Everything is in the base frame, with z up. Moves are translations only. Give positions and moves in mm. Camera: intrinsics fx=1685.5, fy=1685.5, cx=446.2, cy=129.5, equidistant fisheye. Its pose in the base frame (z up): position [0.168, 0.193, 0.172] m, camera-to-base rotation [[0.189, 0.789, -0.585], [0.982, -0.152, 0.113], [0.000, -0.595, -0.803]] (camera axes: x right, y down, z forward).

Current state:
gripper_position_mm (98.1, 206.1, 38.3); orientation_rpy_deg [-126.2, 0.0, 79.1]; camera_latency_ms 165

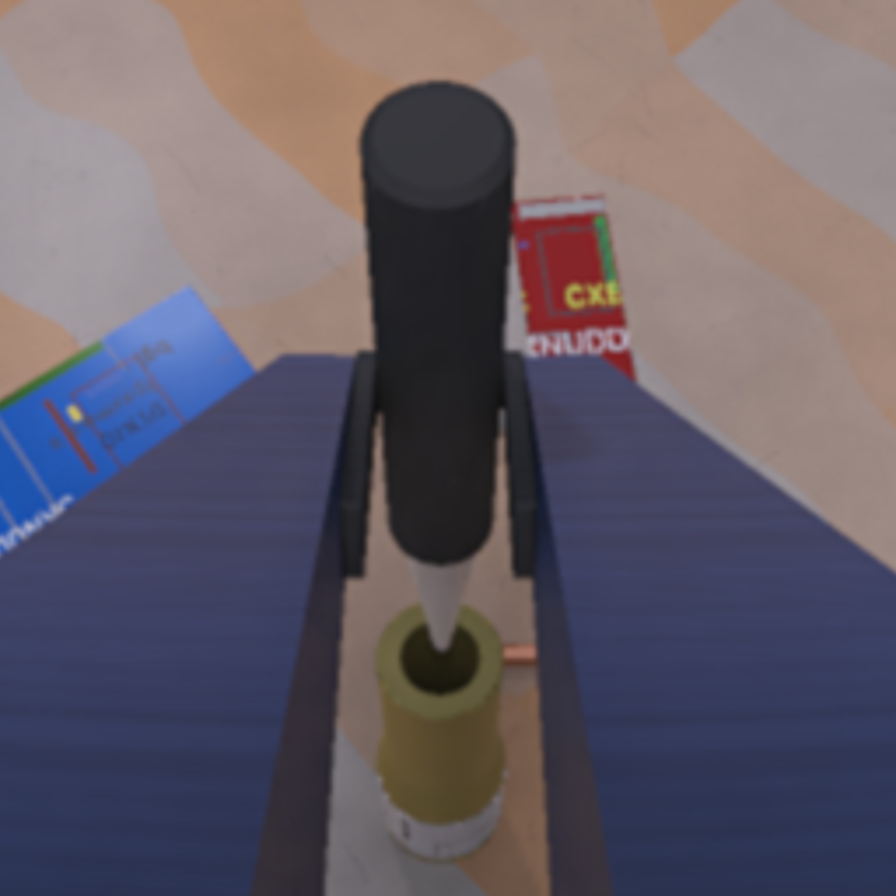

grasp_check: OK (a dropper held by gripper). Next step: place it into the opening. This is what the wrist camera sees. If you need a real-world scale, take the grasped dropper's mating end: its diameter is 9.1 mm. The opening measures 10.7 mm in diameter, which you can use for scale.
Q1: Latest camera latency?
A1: 165 ms
